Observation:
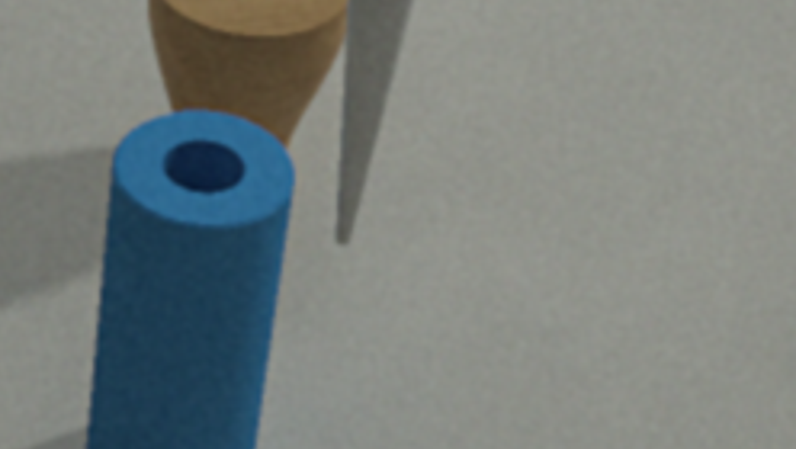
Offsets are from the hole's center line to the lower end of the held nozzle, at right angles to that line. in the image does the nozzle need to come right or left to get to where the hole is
left
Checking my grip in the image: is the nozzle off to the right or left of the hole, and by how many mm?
Right, 15.7 mm
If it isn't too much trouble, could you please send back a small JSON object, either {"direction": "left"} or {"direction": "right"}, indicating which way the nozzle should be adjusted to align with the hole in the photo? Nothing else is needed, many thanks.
{"direction": "left"}
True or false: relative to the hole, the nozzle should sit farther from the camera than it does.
True
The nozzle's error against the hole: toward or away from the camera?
Toward
